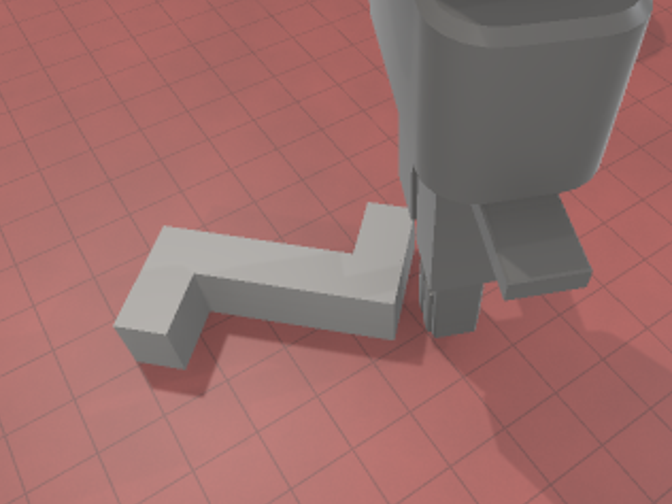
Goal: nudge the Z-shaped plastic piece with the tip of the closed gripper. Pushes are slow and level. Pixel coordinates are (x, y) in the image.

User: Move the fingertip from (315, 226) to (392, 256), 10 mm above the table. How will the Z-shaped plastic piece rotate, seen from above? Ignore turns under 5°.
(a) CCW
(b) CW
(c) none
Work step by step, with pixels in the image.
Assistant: In the image, it goes mostly right.
The center of mass is at (279, 283).
The push's line passes above the center of mass.
Pushing right, above the center of mass, turns it clockwise.
Answer: b
